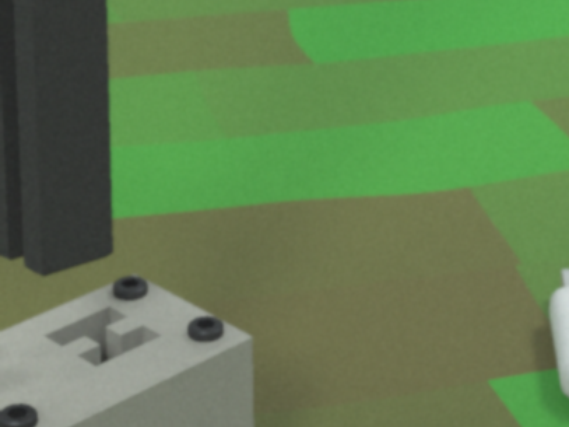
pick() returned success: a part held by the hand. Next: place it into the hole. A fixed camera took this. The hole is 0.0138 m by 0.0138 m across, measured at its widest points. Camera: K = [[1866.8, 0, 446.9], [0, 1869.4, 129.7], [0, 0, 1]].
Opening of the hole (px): [102, 335]
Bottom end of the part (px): [52, 256]
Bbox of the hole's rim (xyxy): [44, 309, 161, 363]
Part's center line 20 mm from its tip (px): [48, 137]
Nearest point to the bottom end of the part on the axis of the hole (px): [97, 238]
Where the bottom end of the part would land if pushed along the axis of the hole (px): [59, 354]
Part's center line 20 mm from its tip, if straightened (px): [45, 142]
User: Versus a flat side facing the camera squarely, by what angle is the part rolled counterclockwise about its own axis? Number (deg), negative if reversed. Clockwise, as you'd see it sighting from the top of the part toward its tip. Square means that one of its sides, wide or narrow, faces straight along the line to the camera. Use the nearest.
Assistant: 35
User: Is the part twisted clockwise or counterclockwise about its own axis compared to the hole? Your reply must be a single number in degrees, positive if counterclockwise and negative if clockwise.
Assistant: -2
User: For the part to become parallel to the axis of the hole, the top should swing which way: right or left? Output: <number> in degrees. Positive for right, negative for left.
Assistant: -1
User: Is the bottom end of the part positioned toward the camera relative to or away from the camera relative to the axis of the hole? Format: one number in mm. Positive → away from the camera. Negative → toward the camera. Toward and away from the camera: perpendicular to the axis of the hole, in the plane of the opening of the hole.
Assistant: -5.1
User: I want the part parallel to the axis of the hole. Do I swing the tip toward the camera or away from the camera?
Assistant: Away
